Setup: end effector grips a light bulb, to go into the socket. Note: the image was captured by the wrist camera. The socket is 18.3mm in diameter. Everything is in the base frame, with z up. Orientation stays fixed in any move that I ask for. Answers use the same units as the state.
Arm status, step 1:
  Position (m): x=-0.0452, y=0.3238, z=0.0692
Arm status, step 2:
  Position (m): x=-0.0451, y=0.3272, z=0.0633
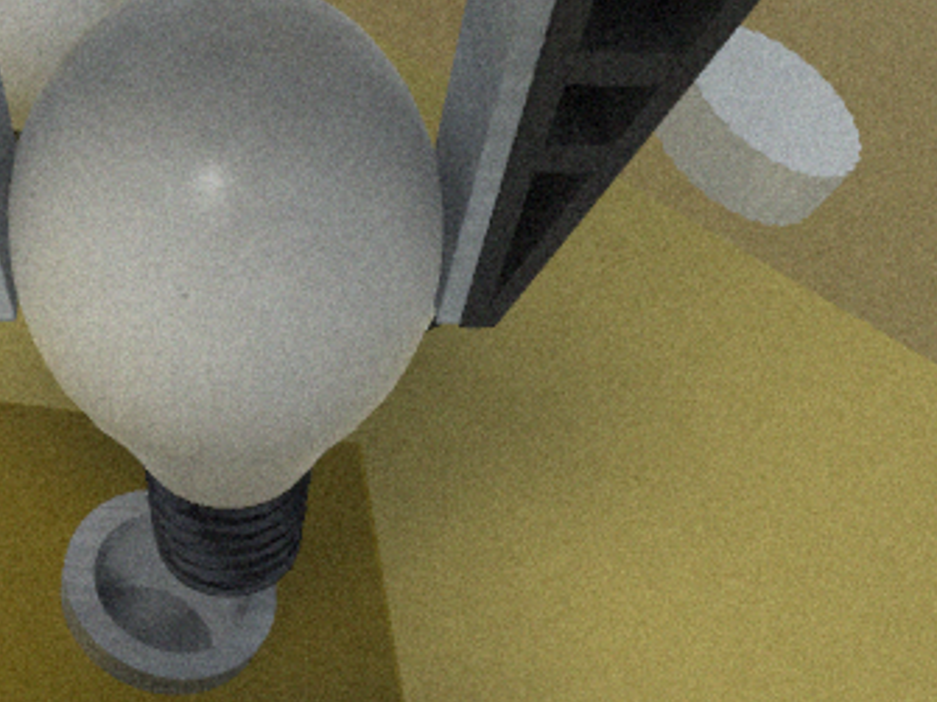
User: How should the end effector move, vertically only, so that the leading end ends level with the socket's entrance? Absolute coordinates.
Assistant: x=-0.0451, y=0.3272, z=0.0588
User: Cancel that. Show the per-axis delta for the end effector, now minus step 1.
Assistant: x=0.0001, y=0.0034, z=-0.0059
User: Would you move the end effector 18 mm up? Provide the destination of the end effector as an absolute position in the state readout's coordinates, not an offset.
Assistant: x=-0.0451, y=0.3272, z=0.0813
